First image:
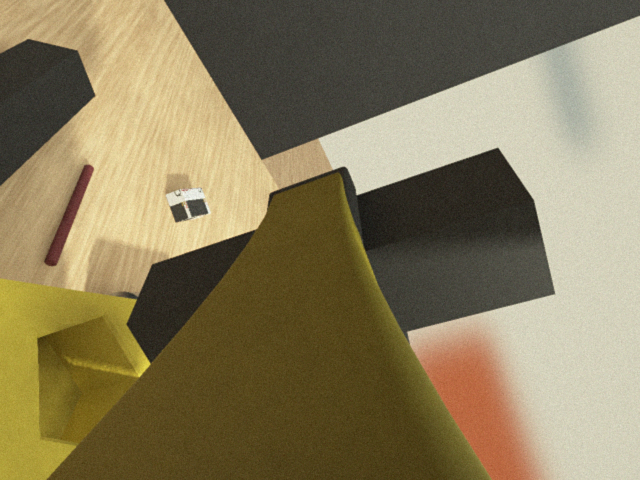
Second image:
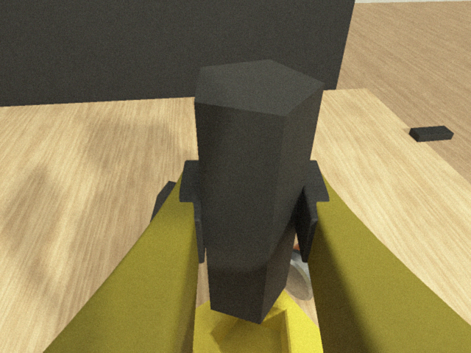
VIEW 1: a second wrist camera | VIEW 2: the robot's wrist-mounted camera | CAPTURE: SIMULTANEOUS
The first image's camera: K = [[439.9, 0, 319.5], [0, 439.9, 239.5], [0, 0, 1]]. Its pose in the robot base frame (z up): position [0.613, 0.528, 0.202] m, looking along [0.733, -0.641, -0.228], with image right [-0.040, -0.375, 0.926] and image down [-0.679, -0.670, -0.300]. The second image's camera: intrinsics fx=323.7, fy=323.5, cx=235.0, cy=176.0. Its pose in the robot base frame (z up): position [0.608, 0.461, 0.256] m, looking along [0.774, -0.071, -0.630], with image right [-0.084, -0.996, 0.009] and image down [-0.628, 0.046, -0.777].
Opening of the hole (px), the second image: (252, 332)
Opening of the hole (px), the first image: (93, 380)
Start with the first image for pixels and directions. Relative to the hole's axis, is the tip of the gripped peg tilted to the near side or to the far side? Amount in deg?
0 degrees
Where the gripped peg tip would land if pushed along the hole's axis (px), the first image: (93, 350)
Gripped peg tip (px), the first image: (172, 326)
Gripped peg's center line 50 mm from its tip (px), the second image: (248, 204)
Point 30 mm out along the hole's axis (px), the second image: (255, 298)
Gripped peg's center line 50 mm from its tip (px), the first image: (341, 276)
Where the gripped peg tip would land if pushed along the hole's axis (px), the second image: (243, 317)
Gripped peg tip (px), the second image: (244, 286)
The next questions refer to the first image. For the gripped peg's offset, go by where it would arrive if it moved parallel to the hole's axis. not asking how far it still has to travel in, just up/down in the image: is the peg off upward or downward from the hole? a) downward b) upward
b
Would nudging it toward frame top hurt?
Yes
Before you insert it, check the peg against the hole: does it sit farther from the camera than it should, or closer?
Farther
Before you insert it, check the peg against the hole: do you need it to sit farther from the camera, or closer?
Closer
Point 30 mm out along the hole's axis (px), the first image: (183, 354)
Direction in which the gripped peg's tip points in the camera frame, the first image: [-0.93, 0.30, 0.23]
